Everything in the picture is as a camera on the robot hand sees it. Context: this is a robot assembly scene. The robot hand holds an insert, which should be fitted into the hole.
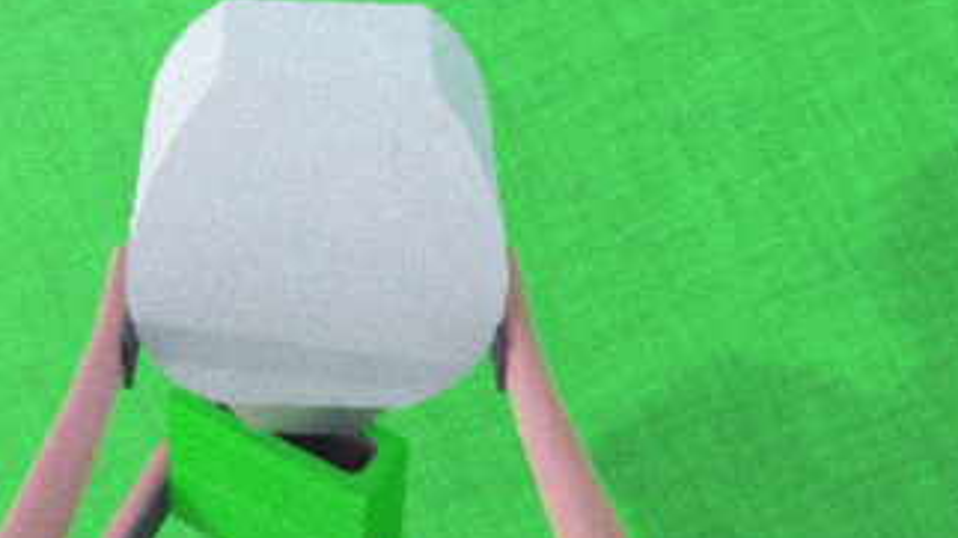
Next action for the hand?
Twist the insert 31 degrees clockwise, as seen from its rear end. Move the insert 2.5 mm left and 1.4 mm away from the camera. Then slide it straight in.
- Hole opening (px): x=286, y=418
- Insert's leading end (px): x=305, y=425
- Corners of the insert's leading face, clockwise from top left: x=250, y=416, x=360, y=419, x=361, y=435, x=249, y=432
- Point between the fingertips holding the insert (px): x=315, y=259
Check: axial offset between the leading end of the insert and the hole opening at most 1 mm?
Yes
